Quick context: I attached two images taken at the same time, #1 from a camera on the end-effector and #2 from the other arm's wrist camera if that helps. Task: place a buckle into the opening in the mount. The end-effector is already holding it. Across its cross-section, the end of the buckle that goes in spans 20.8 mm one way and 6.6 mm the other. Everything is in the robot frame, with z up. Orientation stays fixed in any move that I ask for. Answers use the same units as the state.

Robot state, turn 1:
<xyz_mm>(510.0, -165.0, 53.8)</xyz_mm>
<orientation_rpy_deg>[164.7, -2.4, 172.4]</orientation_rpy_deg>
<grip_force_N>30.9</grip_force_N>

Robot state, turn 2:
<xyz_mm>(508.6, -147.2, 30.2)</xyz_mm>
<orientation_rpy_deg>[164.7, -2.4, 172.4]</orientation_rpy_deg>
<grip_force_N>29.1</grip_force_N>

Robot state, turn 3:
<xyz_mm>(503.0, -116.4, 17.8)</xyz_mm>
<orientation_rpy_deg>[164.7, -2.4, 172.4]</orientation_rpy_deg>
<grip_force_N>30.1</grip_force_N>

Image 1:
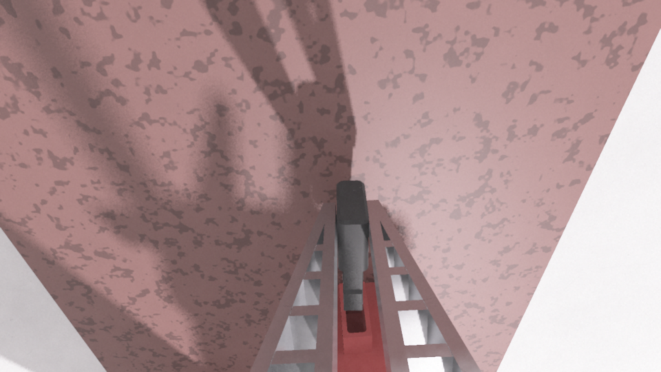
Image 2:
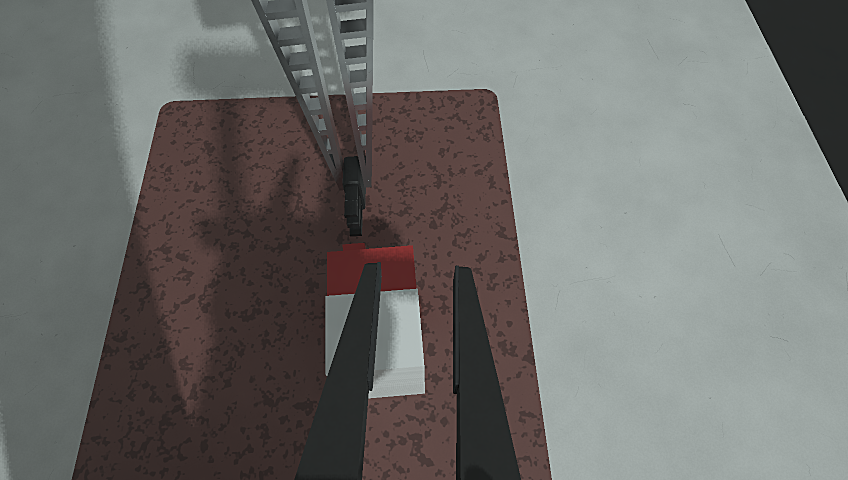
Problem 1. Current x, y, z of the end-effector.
(503.0, -116.4, 17.8)
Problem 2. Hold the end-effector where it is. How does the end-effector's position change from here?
(0.0, 0.0, 0.0)
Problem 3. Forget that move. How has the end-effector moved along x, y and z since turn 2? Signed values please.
(-5.6, 30.8, -12.4)
